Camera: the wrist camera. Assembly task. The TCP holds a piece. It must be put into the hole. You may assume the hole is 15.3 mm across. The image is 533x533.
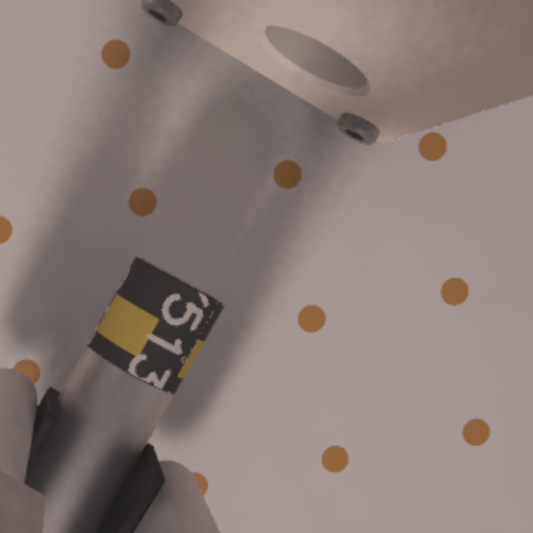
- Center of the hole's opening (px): (312, 61)
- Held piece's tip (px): (180, 279)
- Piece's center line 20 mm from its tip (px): (112, 402)
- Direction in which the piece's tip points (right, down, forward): [0.48, -0.87, -0.10]
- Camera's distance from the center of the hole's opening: 13.0 cm
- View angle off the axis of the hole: 73°
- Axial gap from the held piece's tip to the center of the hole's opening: 33.2 mm
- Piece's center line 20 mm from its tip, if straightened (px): (108, 400)
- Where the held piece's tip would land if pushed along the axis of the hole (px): (304, 71)

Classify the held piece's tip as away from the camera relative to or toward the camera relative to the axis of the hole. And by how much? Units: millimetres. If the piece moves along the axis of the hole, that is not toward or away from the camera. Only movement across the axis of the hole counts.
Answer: Away, 5.6 mm

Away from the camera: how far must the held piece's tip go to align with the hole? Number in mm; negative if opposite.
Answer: -5.6

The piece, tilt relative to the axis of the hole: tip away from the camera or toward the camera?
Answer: Toward

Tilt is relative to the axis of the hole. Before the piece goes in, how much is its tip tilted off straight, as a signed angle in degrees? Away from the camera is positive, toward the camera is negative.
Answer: -2°

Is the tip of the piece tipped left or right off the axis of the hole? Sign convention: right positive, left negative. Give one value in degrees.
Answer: -1
